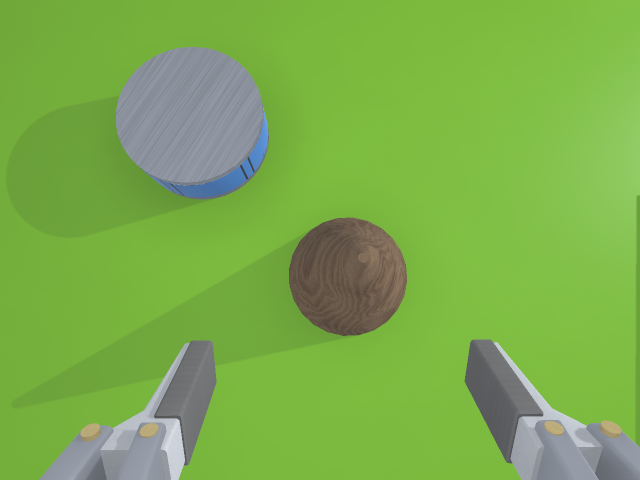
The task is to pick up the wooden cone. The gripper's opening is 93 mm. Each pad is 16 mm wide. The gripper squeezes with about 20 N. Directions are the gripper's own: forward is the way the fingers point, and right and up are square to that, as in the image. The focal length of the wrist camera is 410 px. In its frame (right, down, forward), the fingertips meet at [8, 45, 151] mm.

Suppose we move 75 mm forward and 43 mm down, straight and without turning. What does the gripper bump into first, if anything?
Nothing

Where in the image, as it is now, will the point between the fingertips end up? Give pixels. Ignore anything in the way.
[331, 344]

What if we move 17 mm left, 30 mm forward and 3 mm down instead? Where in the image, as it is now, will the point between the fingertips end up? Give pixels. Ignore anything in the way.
[298, 325]

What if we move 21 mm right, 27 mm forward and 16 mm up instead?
[389, 289]
